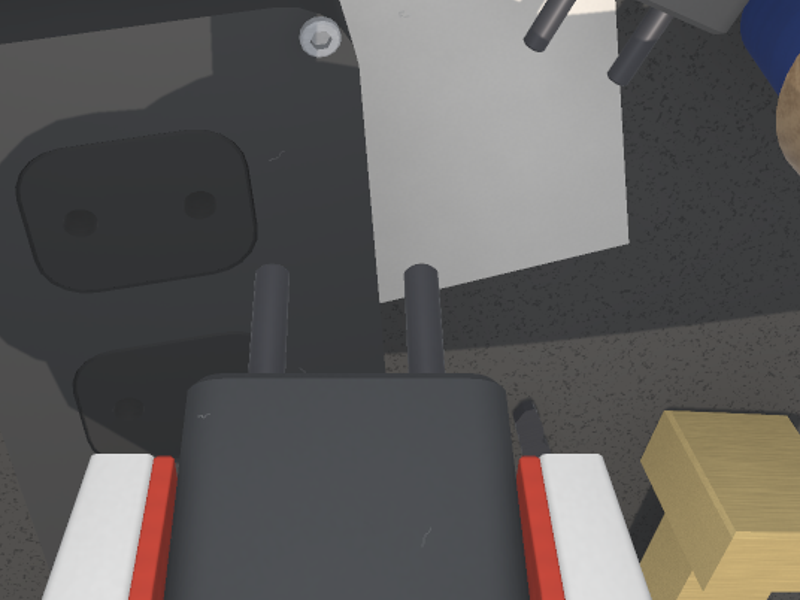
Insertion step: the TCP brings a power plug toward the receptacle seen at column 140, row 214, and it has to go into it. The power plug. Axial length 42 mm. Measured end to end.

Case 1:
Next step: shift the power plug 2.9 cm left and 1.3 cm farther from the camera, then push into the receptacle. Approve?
Not yet. Tilt the power plug's back end 7° right and 19° closer to the camera, pivoting on its tip. Twist it 3° counterclockwise, as seen from its back end. Then make that move, and push it straight in.
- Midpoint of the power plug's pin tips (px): (346, 270)
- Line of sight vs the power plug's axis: 60°
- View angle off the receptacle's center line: 38°
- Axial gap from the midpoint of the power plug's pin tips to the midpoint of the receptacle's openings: 3.2 cm
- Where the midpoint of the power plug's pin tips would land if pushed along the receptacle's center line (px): (318, 132)
